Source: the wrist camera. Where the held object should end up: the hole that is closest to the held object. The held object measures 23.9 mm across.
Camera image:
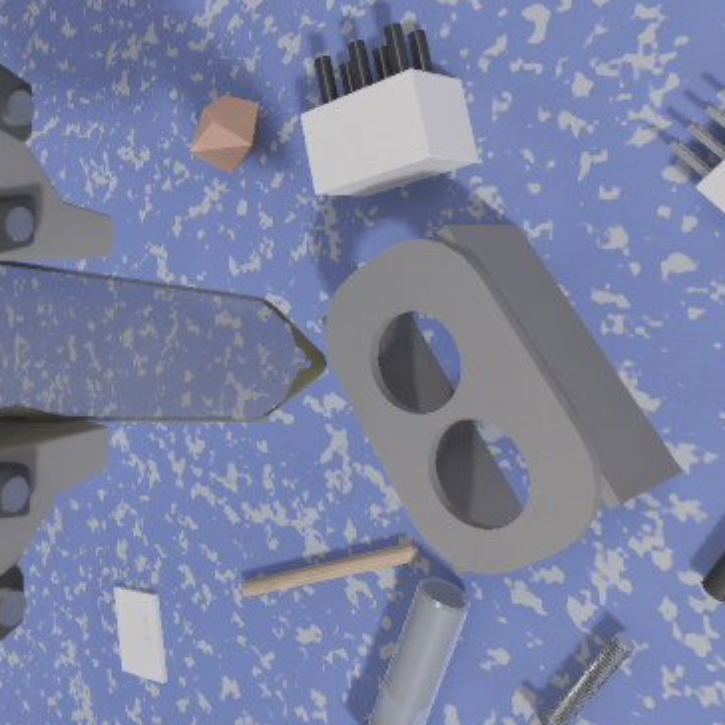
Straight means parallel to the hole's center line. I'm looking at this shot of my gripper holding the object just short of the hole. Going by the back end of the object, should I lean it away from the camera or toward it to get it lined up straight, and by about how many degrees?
Away from the camera, 2°
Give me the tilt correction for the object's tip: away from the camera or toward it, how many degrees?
Toward the camera, 2°
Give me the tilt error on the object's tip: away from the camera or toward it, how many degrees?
Away from the camera, 2°
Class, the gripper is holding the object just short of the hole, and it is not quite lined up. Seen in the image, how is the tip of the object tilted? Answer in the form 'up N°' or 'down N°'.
down 8°
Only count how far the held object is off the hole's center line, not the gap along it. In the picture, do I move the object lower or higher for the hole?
Move it lower in the picture.
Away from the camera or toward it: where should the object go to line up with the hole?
Away from it
